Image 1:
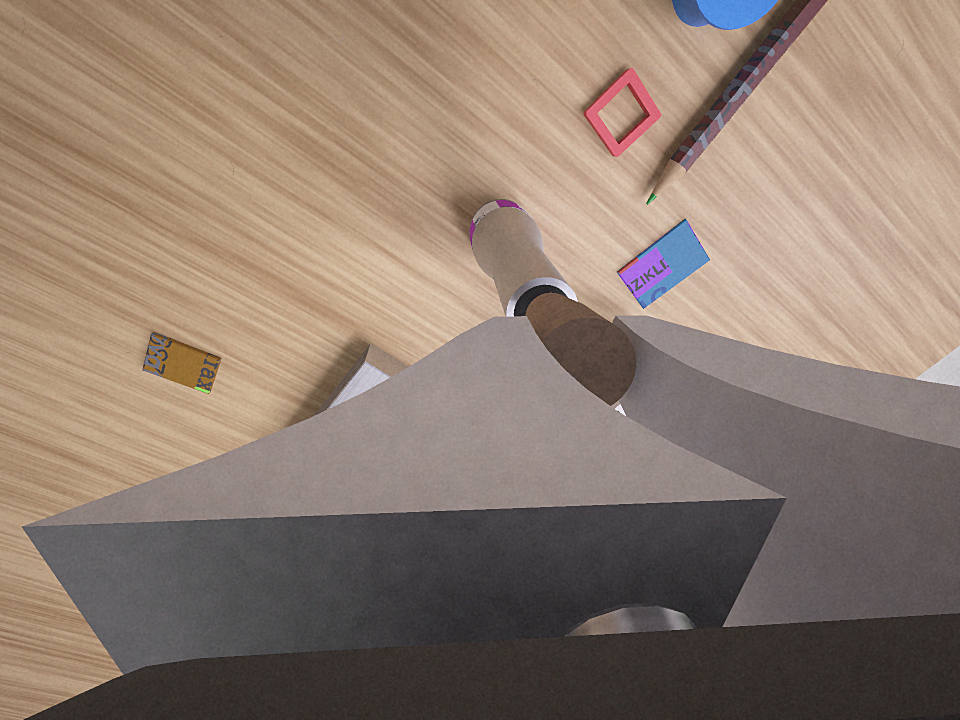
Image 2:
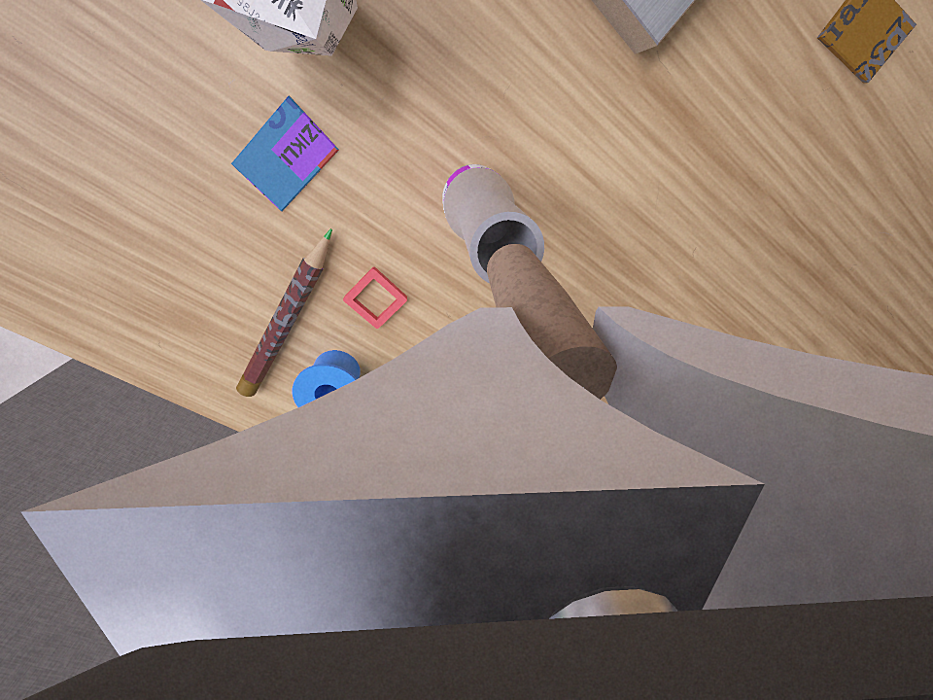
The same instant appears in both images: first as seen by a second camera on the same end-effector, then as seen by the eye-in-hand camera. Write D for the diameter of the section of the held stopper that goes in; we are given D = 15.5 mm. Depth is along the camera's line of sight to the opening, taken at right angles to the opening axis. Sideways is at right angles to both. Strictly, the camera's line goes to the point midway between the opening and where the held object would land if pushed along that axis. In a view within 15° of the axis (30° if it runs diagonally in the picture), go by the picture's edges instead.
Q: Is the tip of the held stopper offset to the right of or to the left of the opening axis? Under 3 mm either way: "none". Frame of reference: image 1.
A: none
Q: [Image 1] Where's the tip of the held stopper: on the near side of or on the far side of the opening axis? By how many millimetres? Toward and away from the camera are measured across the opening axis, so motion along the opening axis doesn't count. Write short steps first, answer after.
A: Image 1: leading end at (549, 317), opening at (542, 312)
Image 2: leading end at (511, 267), opening at (507, 250)
Let g be the gap along the axis, d the offset away from image 1's camera, and s the offset to the right in image 1
s ≈ 1.1 mm
In image 1 it looks 2.0 mm out along the axis: 0.44 g + 0.9 d - 0.01 s = 2.0
In image 2 it looks 3.9 mm out along the axis: 0.3 g - 0.95 d - 0.07 s = 3.9
Solving: g = 8.0 mm, d = -1.7 mm
So: 1.7 mm to the near side
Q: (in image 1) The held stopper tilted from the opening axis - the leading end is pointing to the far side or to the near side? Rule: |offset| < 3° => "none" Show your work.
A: Leading end at (549, 317)
30 mm back along its center line: (571, 348)
If it were straight, that would be at (583, 378)
The difference has a component of 30.1 px to the near side
At about 4.38 px/mm, that's 30.1 / 4.38 = 6.9 mm
Its tail end leans asin(6.9 / 30) = 13° that way, so its leading end points to the far side
So: far side
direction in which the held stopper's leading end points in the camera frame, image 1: [0.03, -0.29, 0.96]
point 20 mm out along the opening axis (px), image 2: (521, 273)
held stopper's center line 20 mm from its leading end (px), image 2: (535, 312)
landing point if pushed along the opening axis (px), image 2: (506, 258)
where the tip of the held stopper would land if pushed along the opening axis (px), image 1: (543, 305)
